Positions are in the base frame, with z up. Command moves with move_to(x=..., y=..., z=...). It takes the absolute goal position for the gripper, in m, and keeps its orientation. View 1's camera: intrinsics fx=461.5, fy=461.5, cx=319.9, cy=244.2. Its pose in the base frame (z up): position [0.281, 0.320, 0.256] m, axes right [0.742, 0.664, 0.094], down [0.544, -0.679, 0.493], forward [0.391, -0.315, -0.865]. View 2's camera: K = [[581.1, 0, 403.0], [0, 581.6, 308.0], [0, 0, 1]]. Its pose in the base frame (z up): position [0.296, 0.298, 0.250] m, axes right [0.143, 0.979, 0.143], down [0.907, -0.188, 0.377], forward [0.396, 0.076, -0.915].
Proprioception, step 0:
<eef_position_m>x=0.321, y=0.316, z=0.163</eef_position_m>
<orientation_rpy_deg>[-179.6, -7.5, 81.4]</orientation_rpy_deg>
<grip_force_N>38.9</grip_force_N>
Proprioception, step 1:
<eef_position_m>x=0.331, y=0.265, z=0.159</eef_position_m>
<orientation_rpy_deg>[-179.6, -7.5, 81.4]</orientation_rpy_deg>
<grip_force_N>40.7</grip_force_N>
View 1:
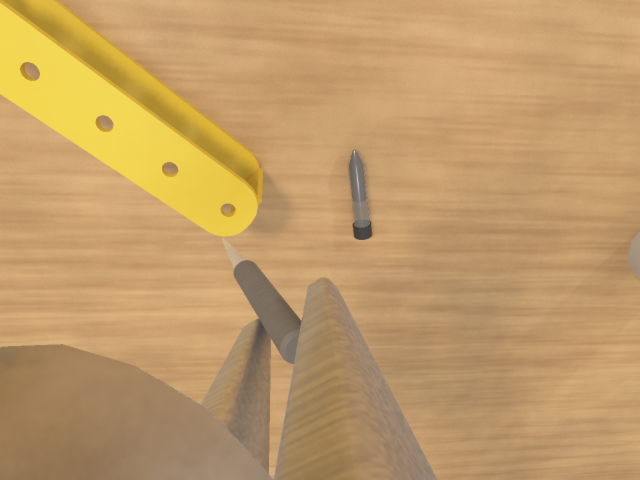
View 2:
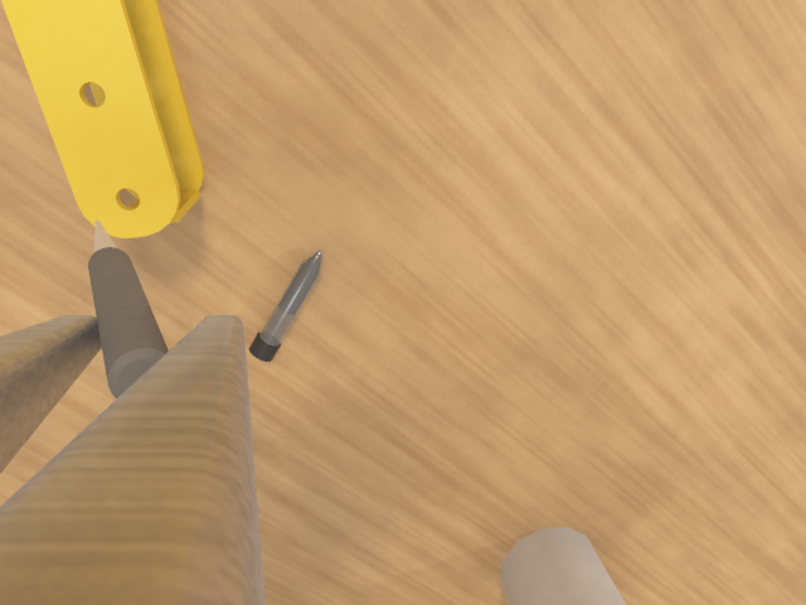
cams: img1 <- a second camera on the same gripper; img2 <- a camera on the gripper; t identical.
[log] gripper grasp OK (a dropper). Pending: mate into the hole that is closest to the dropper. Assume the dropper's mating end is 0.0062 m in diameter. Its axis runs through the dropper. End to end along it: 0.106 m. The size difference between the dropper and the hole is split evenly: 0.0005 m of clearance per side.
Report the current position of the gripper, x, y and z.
x=0.331, y=0.265, z=0.159
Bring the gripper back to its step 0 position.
move_to(x=0.321, y=0.316, z=0.163)
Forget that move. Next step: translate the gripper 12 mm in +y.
move_to(x=0.331, y=0.277, z=0.159)
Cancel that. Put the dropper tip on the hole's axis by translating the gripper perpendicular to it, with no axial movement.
move_to(x=0.330, y=0.266, z=0.159)
